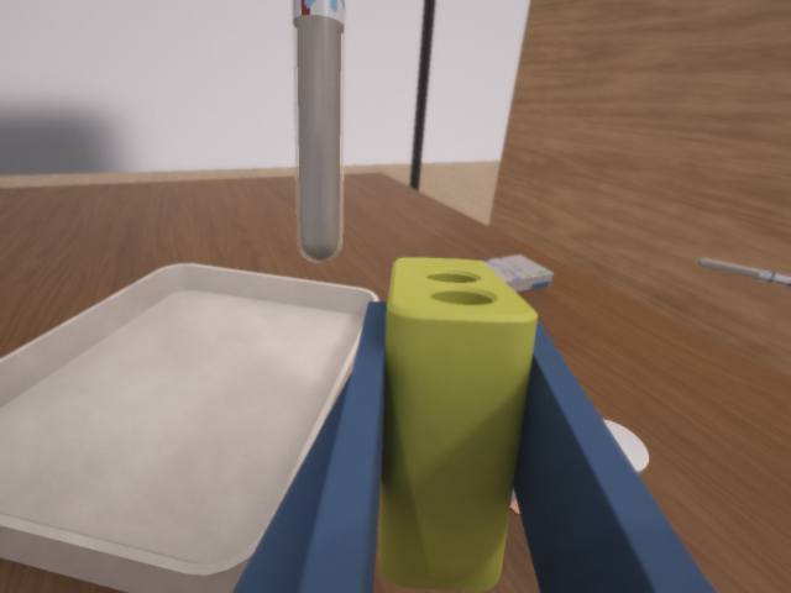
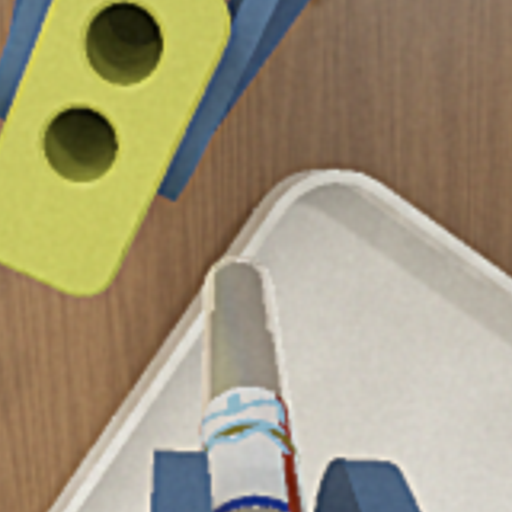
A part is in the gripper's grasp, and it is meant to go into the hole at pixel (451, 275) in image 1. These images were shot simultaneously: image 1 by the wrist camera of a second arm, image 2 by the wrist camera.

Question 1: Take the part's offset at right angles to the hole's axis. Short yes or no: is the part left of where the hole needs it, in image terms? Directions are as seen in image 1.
Yes

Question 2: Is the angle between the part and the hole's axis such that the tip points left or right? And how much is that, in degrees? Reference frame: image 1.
Left, 1 deg

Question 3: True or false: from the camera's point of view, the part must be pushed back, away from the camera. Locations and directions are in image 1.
False

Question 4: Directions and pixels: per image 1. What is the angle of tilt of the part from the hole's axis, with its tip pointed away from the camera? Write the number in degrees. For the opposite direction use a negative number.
-1
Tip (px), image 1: (319, 262)
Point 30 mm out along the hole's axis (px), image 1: (464, 114)
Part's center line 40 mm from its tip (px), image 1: (319, 60)
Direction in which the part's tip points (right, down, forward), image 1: [-0.05, 0.97, 0.25]
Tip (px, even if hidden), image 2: (237, 278)
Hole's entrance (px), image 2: (80, 146)
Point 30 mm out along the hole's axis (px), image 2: (54, 205)
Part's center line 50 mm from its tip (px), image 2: (248, 447)
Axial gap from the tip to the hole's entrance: 0.2 mm
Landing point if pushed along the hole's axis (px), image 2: (237, 278)
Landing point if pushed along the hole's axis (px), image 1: (319, 263)
